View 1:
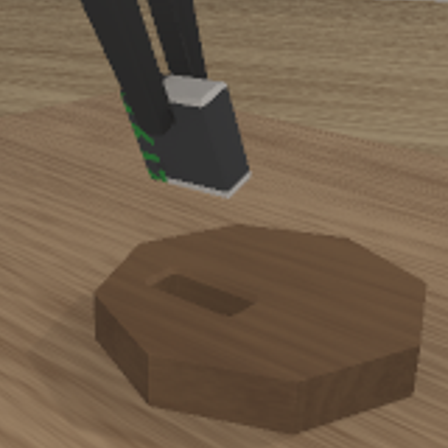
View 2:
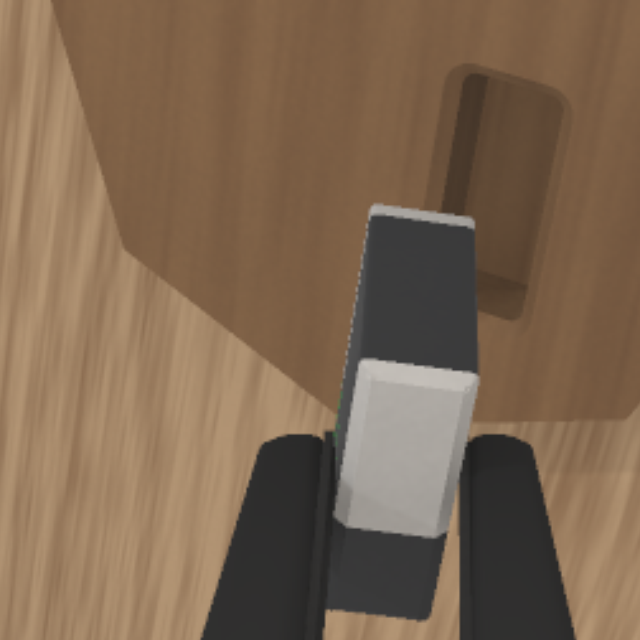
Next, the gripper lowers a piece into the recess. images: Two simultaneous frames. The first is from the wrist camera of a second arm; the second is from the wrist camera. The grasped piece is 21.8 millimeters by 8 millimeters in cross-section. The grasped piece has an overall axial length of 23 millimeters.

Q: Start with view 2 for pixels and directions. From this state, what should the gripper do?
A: Swing the piece's tail end 21° to the left and 6° toward the top of the picture, pivoting on its leading end. Shift the piece 2.5 mm to the left and 0.9 mm toward the bottom of the picture. Then slide it straight in.

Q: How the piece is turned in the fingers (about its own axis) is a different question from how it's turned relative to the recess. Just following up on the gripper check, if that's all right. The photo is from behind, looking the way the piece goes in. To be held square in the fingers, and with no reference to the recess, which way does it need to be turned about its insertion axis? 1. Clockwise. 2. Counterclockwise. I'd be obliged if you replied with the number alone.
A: 2

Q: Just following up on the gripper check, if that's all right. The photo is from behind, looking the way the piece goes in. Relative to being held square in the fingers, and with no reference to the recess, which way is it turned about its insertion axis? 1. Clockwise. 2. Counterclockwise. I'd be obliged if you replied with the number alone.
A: 1
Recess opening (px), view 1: (200, 289)
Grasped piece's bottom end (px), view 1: (200, 180)
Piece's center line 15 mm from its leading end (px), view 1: (181, 119)
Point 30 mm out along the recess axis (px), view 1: (203, 162)
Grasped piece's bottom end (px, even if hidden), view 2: (402, 324)
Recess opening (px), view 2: (488, 205)
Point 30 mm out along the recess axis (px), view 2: (358, 345)
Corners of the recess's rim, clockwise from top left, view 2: (460, 73), (561, 103), (515, 330), (421, 299)
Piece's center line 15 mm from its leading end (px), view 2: (398, 435)
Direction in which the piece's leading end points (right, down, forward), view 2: [0.00, -0.52, 0.85]
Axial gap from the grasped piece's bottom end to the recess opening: 27.0 mm
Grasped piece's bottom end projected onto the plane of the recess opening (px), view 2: (514, 200)
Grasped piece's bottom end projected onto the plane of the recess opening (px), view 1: (198, 295)
